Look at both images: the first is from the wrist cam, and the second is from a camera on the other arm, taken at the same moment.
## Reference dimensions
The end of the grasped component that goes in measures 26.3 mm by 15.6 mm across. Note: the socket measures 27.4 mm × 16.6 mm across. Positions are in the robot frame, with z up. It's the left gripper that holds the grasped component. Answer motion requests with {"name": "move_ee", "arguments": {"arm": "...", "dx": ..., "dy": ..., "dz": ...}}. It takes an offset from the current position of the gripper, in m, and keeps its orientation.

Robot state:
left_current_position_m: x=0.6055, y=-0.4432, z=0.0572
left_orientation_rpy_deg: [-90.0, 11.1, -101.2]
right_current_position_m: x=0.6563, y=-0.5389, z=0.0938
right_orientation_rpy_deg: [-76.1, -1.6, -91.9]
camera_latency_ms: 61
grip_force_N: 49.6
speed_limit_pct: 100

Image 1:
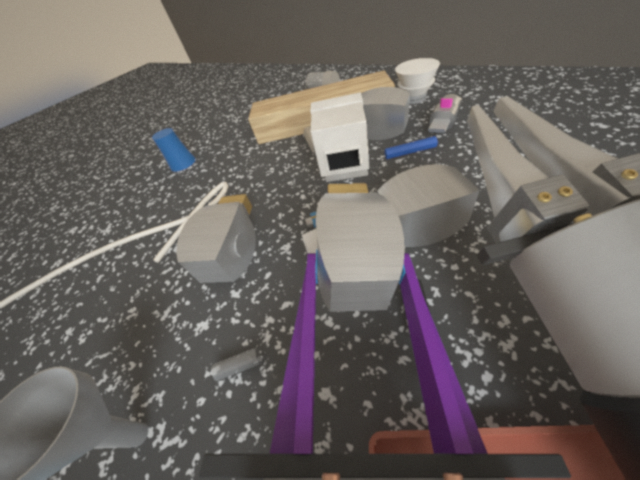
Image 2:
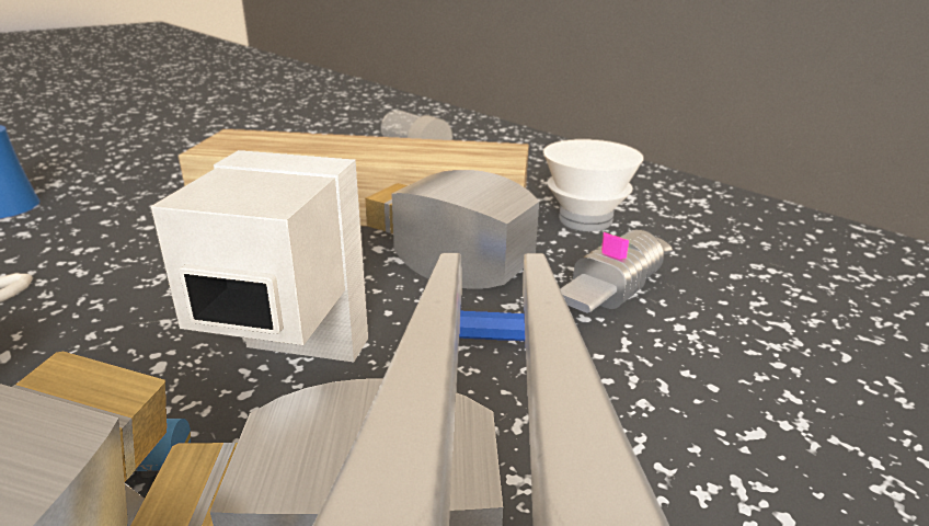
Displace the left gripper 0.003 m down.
{"name": "move_ee", "arguments": {"arm": "left", "dx": 0.0000, "dy": 0.0000, "dz": -0.0030}}
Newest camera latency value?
61 ms
